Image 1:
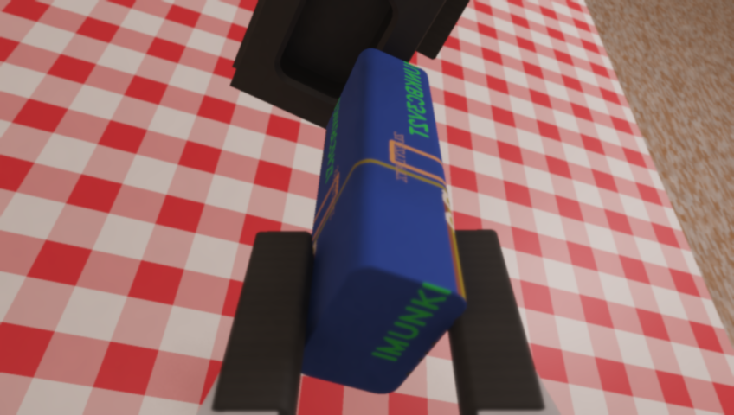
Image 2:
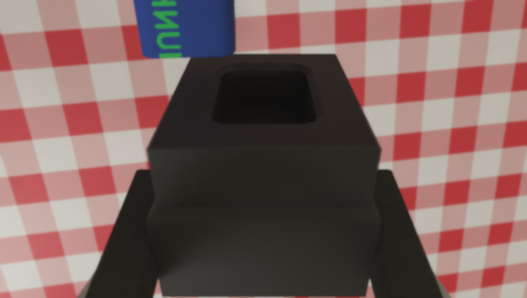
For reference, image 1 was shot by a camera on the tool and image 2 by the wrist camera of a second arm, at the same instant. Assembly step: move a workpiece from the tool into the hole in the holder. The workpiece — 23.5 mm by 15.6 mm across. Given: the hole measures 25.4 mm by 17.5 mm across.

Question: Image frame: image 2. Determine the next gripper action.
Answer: Turn the workpiece 4 deg clockwise, as seen from its tail end. Move the workpiece 12 mm right and 7 mm toward the camera. Then slide it straight in.
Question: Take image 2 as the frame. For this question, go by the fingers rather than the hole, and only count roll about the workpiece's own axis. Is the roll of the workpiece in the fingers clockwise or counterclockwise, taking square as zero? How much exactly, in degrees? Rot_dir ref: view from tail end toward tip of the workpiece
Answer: Clockwise, 25 deg
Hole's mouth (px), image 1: (334, 41)
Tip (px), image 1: (375, 105)
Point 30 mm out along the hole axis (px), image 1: (324, 105)
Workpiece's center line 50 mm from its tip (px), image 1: (375, 273)
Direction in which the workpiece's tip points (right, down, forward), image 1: [0.01, -0.63, 0.78]
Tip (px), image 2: (194, 39)
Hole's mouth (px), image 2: (264, 88)
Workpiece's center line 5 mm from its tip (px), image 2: (191, 11)
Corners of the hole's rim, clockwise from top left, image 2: (222, 64), (305, 64), (319, 120), (208, 120)
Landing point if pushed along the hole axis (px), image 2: (197, 76)
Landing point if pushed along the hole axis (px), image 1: (375, 90)
